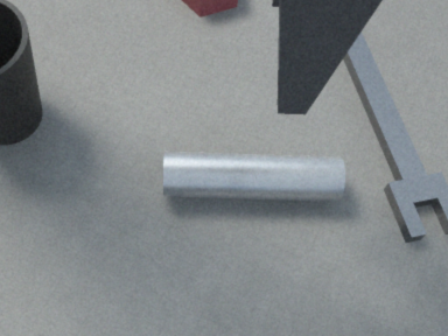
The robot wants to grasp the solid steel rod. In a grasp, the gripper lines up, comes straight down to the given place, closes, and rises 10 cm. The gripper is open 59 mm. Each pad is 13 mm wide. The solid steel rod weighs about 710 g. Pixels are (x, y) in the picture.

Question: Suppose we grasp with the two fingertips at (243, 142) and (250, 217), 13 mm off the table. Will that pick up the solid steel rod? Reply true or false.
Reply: true
